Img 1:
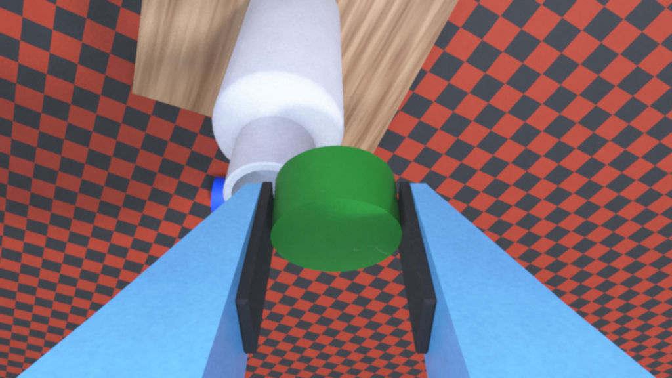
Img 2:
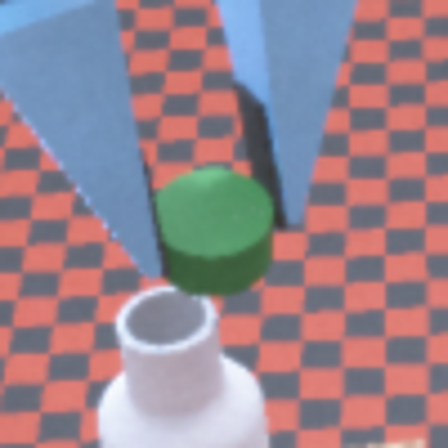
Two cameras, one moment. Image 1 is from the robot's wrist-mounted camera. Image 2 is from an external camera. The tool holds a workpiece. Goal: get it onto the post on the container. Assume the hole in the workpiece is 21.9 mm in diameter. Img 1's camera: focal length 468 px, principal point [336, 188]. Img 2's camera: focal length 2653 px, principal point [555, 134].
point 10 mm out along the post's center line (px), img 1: [264, 231]
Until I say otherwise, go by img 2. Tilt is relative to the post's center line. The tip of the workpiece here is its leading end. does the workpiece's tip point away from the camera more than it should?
yes
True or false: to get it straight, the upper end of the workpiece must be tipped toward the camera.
False
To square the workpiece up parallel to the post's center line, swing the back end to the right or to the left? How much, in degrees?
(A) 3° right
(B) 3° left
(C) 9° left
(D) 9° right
B
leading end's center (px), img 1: [335, 186]
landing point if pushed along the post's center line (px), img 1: [335, 171]
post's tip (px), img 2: [166, 318]
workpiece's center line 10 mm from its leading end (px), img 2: [212, 221]
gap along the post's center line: 4.8 mm
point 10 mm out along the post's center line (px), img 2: [160, 281]
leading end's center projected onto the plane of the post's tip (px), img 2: [216, 271]
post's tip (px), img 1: [268, 198]
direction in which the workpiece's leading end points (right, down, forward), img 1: [-0.02, -0.77, 0.63]
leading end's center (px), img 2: [214, 254]
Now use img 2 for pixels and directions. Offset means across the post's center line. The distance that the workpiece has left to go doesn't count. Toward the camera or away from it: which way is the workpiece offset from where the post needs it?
Away
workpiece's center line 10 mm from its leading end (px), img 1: [336, 226]
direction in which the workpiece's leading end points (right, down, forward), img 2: [-0.06, 0.70, 0.71]
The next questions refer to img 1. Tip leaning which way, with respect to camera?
Toward the camera.
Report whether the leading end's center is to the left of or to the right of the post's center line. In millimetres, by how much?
right, 14.0 mm
